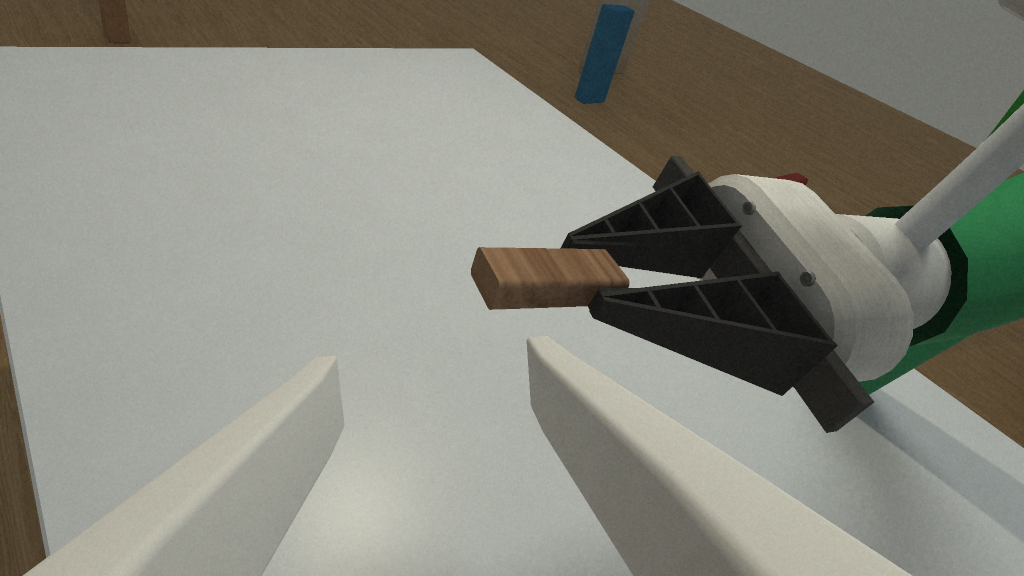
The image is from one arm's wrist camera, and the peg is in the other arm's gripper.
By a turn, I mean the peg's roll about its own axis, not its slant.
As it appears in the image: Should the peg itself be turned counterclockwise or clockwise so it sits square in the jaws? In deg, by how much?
8° clockwise
